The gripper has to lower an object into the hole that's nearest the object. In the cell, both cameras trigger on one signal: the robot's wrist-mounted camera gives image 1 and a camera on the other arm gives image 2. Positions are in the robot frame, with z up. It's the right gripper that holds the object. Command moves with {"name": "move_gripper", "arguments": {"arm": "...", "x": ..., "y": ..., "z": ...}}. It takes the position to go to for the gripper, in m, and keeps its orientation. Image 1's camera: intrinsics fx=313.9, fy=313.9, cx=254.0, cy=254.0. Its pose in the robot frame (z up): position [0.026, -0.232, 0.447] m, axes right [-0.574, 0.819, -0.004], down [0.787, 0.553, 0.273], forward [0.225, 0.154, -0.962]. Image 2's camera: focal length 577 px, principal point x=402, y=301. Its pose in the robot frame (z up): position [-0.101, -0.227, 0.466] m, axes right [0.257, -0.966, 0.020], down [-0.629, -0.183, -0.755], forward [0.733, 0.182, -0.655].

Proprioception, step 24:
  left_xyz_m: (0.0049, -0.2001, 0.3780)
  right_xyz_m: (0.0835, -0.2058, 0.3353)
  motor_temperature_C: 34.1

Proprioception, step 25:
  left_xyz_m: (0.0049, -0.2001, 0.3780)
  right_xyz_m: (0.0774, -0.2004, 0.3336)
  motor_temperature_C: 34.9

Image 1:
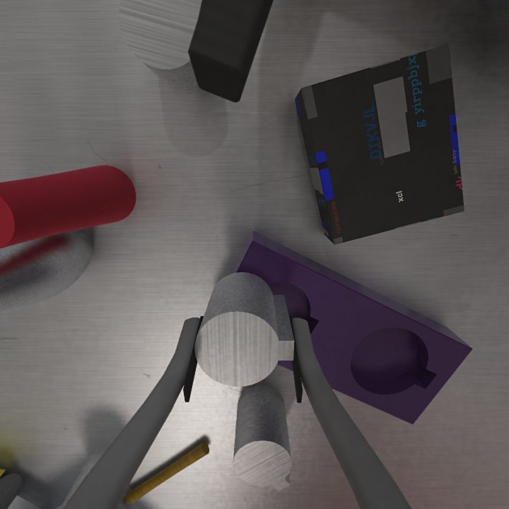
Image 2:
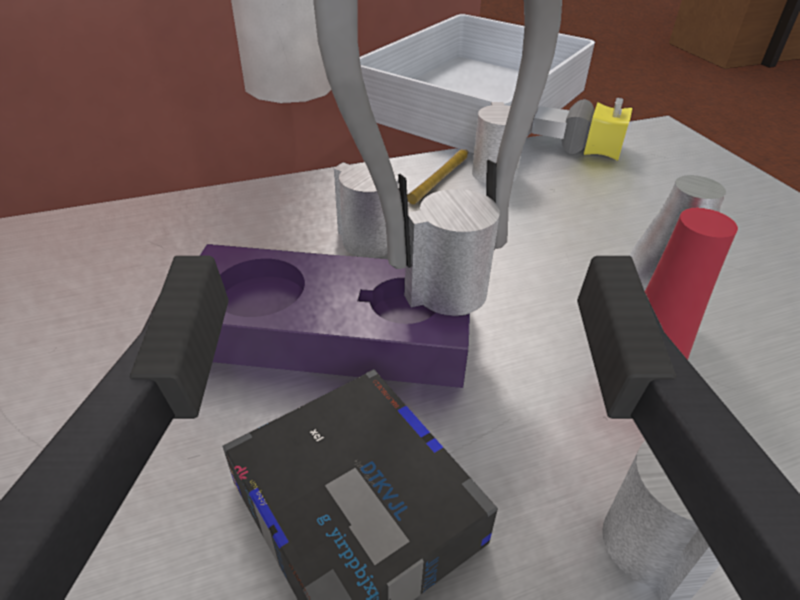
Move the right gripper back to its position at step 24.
{"name": "move_gripper", "arguments": {"arm": "right", "x": 0.0835, "y": -0.2058, "z": 0.3353}}
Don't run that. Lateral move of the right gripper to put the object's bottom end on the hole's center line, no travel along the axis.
{"name": "move_gripper", "arguments": {"arm": "right", "x": 0.0728, "y": -0.1820, "z": 0.3336}}
